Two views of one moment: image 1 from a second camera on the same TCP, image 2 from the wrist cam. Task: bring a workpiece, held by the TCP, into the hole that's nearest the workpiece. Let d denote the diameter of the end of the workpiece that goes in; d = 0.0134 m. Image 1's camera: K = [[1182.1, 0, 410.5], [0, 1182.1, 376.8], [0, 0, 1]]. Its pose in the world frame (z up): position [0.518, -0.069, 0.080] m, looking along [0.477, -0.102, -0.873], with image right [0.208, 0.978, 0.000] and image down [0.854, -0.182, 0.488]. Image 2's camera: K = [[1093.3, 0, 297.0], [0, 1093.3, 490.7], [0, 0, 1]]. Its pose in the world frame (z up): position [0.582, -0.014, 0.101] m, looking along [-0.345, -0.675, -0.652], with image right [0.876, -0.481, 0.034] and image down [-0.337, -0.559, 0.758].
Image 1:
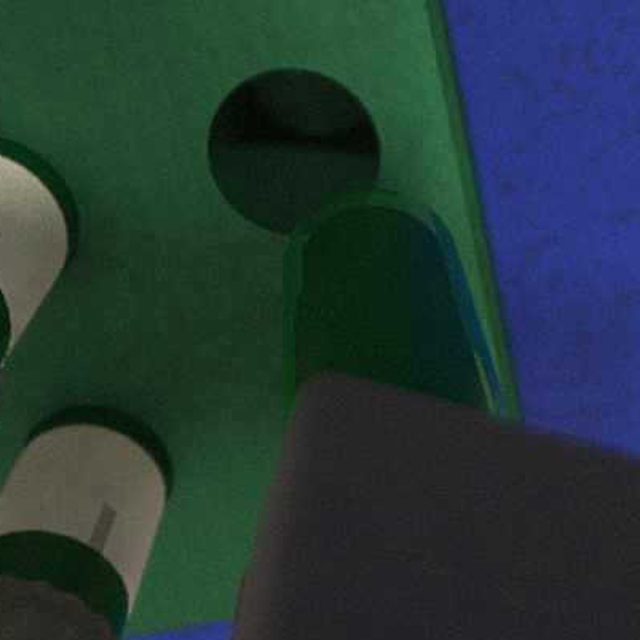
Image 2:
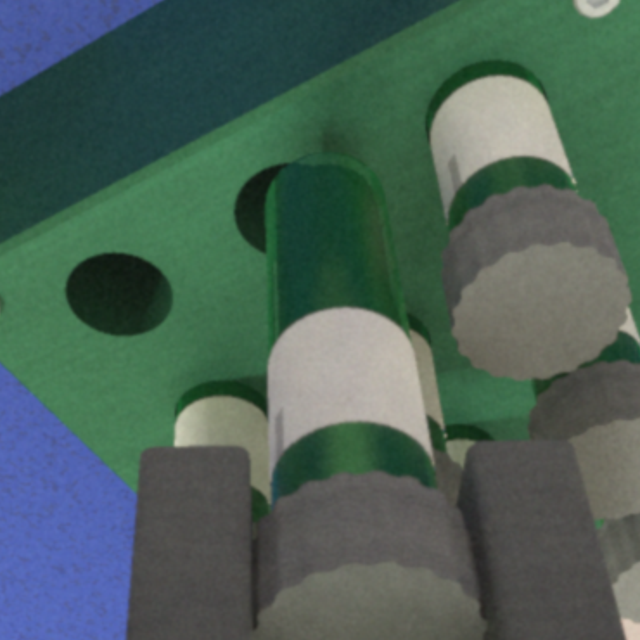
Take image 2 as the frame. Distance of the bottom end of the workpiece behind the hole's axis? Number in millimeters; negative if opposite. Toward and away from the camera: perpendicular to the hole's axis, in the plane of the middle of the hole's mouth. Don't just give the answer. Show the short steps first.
Image 2: tip at (325, 203), hole at (290, 212)
Image 1: tip at (370, 266), hole at (294, 154)
Let g be the gap along the axis, d the offset away from image 2's camera, and s the offset to the right in image 2
s ≈ 4.1 mm
In image 2 it looks -0.8 mm out along the axis: 0.57 g + 0.82 d - 0.02 s = -0.8
In image 1 it looks 7.7 mm across the axis (right is positive): -1.0 d + 0.07 s = 7.7
Solving: g = 9.4 mm, d = -7.4 mm
Answer: -7.4
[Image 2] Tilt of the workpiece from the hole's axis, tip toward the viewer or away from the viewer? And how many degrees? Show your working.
Tip at (325, 203)
50 mm back along its center line: (356, 519)
If it were straight, that would be at (356, 560)
The difference has a component of 38.5 px toward the viewer
At about 7.65 px/mm, that's 38.5 / 7.65 = 5.0 mm
Its back end leans asin(5.0 / 50) = 6° that way, so its tip points away from the viewer
Answer: 6° away
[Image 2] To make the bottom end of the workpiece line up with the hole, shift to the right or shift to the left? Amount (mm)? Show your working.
Tip at (325, 203), hole at (290, 212)
Gap along the axis ≈ 9.4 mm
Pushed straight in, it lands at (321, 156)
Its miss has a component of 34.2 px to the right
Scale that way ≈ 8.32 px/mm
Offset = 34.2 / 8.32 = 4.1 mm
Answer: 4.1 mm left
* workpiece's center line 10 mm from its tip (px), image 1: (380, 328)
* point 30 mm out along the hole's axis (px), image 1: (250, 320)
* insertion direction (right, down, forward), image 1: [0.00, -0.49, 0.87]
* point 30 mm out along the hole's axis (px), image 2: (299, 381)
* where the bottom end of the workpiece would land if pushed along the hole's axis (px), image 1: (373, 220)
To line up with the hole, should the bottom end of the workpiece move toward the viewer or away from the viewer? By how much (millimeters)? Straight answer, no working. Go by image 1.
4.4 mm toward
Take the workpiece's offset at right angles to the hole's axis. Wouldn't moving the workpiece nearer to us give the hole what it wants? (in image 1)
Yes
